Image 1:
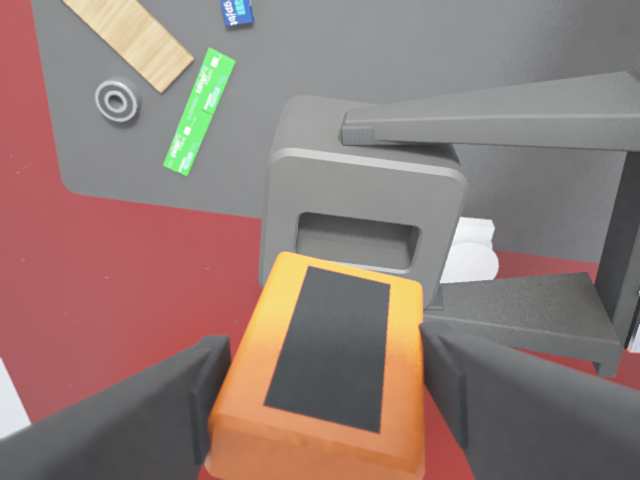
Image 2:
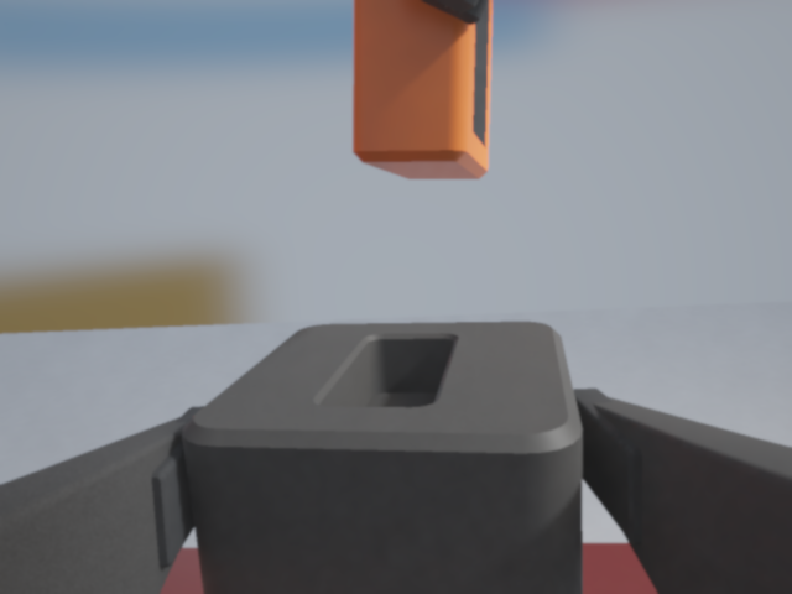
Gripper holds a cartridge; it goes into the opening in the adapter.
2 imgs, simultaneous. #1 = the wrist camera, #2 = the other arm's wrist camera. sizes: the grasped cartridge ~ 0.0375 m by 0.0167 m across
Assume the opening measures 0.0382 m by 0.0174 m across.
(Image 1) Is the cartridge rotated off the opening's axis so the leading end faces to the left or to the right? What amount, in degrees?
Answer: Right, 6°
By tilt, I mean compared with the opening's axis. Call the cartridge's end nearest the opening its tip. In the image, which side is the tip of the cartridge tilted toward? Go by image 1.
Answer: Right
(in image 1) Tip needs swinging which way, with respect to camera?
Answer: Toward the camera.
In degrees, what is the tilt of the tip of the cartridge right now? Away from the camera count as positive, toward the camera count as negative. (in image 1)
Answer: +4°
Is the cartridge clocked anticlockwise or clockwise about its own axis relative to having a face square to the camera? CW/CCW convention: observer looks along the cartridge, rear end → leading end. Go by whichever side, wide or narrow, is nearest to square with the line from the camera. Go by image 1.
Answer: Clockwise
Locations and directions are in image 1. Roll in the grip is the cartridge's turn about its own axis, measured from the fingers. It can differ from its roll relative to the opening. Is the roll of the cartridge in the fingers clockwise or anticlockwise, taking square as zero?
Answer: Clockwise
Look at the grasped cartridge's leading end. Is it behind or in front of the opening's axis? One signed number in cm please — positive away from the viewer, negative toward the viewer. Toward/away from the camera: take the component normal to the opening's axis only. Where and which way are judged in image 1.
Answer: -0.75
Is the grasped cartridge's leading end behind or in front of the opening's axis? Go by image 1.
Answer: In front
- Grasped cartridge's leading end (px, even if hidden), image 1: (345, 289)
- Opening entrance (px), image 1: (356, 243)
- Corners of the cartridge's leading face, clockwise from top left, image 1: (284, 253), (417, 283), (403, 324), (277, 295)
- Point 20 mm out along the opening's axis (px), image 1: (356, 283)
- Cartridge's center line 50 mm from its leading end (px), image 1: (313, 448)
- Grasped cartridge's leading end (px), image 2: (428, 172)
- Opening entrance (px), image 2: (395, 364)
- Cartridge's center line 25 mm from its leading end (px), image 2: (431, 16)
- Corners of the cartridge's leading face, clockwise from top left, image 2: (360, 162), (455, 161), (480, 179), (409, 179)
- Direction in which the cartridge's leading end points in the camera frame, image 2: [-0.01, 0.99, 0.11]
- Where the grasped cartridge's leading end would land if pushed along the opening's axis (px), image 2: (437, 356)
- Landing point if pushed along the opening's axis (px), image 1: (346, 223)
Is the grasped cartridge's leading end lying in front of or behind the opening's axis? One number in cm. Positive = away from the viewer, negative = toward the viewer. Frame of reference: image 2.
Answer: +0.30
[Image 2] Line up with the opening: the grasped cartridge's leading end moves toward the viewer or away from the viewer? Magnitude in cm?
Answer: Toward, 0.30 cm
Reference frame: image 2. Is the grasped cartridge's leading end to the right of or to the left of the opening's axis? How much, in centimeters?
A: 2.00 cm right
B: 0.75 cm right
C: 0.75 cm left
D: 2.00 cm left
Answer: B
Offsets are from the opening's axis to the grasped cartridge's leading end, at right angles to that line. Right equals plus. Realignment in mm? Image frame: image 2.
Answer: -7.5 mm
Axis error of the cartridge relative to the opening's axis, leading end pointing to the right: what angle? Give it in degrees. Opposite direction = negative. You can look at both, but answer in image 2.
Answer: -4
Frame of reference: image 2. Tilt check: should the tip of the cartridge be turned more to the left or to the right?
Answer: right
